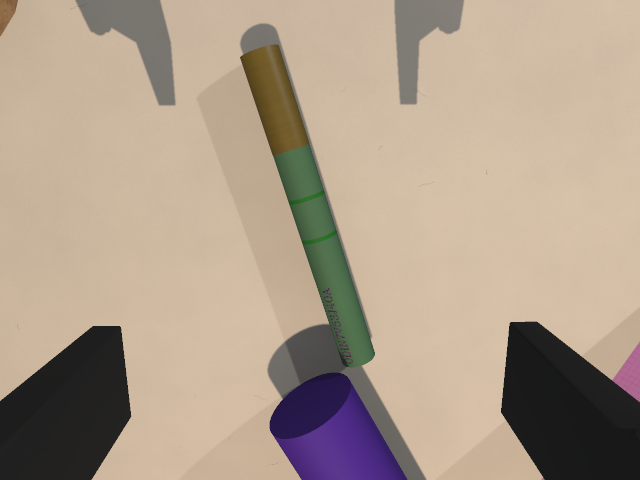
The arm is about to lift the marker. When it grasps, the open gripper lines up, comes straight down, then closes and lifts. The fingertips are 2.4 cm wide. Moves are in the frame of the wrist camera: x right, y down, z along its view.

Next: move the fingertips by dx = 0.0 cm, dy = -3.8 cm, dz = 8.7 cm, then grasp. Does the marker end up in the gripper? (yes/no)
no
